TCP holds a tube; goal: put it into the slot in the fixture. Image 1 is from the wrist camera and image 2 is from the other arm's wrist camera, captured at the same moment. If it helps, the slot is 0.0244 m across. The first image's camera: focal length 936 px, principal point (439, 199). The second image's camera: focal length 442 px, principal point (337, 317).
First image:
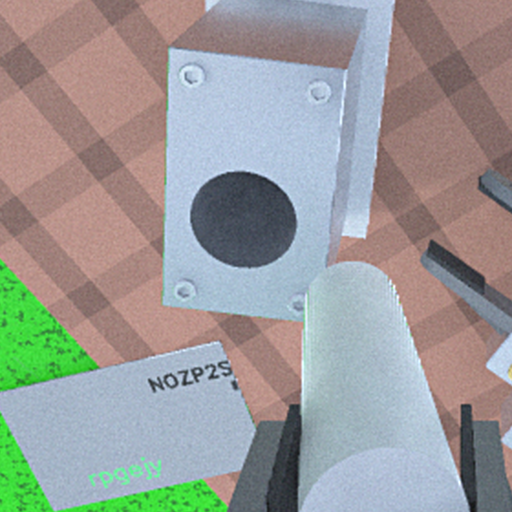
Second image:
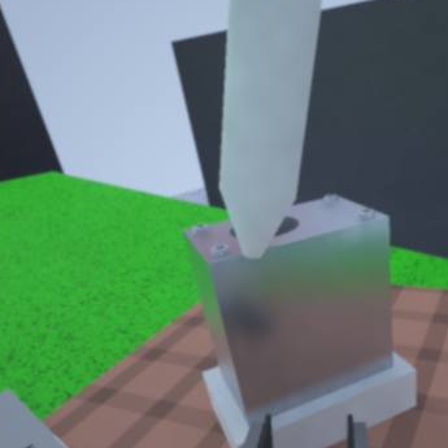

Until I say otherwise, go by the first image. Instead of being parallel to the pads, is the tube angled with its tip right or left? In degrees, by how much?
left, 8°

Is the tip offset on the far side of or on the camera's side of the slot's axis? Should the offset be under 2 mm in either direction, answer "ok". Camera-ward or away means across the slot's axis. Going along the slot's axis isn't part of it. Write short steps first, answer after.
The first image: tip at (348, 285), slot at (243, 220)
The second image: tip at (252, 255), slot at (264, 226)
Let g be the gap along the axis, d the offset away from the first image's camera, and s the offset to the right in the first image
s ≈ 27.5 mm
In the first image it looks 3.8 mm out along the axis: 0.45 g + 0.88 d - 0.12 s = 3.8
In the second image it looks -7.5 mm out along the axis: 0.96 g - 0.03 d - 0.29 s = -7.5
Solving: g = 0.7 mm, d = 7.7 mm
Answer: far side

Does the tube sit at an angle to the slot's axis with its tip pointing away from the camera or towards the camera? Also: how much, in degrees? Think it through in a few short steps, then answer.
If it were straight, the tube would be seen about 29° from end-on
It's seen about 15° from end-on
Its back end leans 29 - 15 = 14° towards the camera, so its tip points away from the camera
Answer: away, 14°

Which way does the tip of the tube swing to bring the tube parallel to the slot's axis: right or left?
right
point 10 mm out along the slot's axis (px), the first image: (234, 239)
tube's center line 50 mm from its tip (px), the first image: (358, 355)
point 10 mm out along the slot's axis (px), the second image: (259, 198)
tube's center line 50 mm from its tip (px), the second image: (270, 59)
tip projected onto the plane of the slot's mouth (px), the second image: (252, 257)
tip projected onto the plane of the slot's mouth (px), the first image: (348, 283)
